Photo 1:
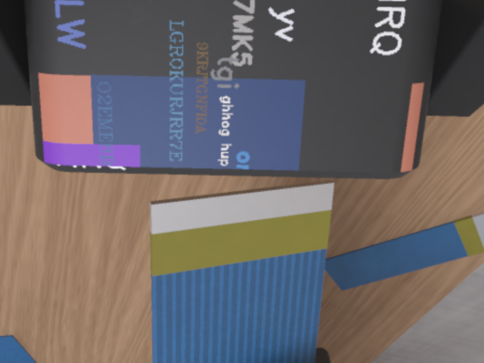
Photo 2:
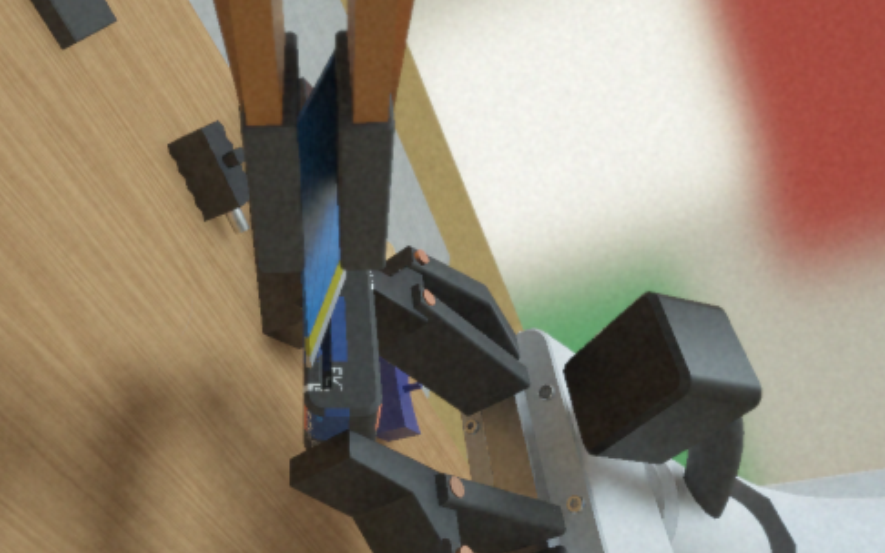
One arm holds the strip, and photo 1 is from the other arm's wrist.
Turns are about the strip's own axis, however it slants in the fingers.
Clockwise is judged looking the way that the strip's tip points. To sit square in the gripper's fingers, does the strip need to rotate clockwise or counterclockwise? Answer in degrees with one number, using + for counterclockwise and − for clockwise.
18.1
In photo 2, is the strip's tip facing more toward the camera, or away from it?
Away
